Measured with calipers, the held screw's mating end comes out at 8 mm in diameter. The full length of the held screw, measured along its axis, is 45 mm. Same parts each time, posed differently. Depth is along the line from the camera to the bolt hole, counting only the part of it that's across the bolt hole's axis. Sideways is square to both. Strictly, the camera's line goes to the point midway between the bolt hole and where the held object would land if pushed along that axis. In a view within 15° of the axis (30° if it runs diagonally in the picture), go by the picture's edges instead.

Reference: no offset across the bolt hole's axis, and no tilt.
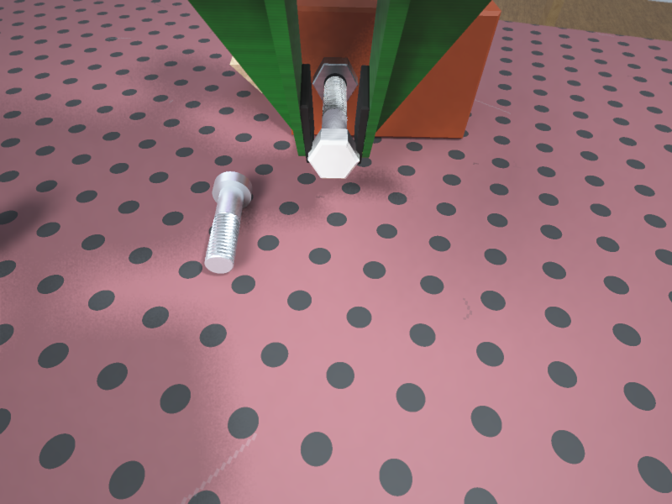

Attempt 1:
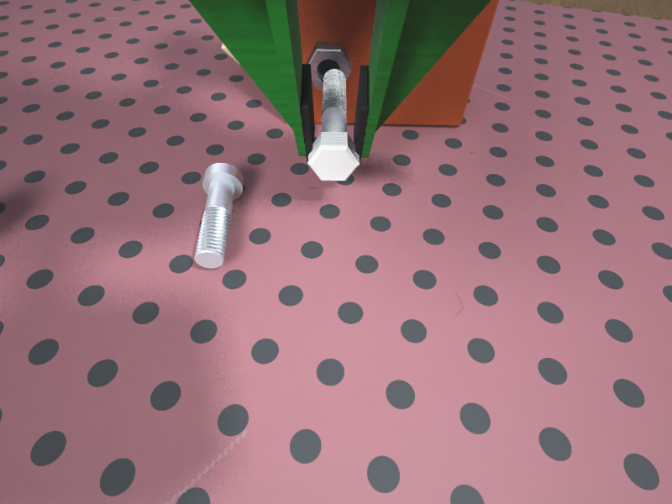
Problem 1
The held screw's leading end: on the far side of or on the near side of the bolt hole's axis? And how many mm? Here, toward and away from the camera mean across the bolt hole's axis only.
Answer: far side, 2.1 mm
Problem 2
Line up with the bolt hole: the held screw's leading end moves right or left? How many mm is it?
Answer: left, 2.1 mm
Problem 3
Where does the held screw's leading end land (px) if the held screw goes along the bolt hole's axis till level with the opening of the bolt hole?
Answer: (334, 77)
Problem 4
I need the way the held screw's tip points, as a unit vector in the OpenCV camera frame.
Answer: [0.00, -0.81, 0.59]

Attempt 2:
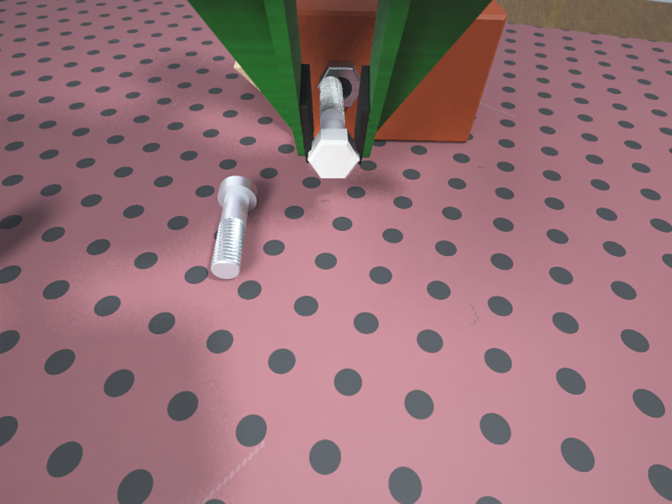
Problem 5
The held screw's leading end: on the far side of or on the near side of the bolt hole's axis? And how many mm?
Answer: near side, 0.6 mm
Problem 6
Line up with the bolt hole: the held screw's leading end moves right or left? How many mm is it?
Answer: right, 3.4 mm
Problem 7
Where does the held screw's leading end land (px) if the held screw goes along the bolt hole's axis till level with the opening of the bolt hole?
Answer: (330, 86)
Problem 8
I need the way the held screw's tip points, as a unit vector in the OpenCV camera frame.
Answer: [-0.03, -0.75, 0.66]

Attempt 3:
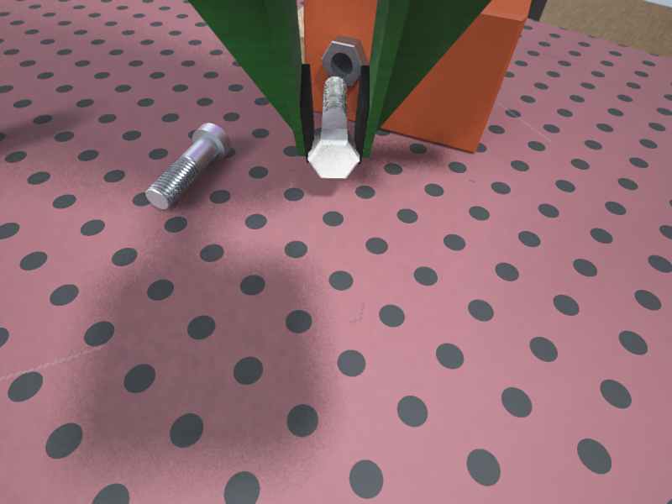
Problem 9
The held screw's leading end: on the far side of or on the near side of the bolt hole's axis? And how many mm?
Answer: far side, 4.2 mm
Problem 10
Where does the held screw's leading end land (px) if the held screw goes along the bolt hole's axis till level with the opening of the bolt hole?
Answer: (341, 80)
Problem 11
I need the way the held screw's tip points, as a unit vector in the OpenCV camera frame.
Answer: [0.01, -0.75, 0.66]
